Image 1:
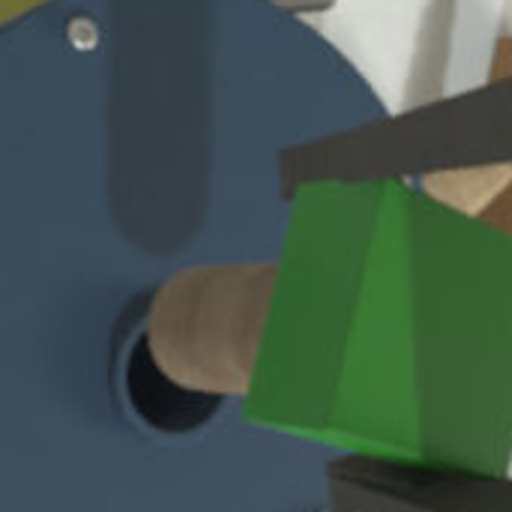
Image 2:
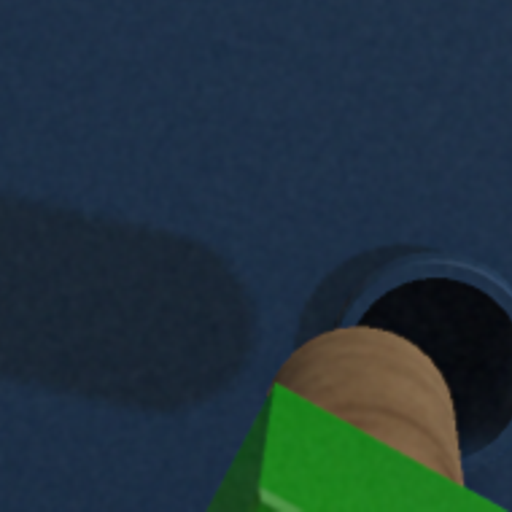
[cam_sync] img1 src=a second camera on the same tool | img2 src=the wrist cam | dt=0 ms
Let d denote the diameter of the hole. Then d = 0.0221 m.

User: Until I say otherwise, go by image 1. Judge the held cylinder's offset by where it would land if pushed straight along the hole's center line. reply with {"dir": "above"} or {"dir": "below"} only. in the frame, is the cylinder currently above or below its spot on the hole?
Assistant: {"dir": "above"}
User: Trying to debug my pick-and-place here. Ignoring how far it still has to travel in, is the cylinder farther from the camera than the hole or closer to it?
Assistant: Closer
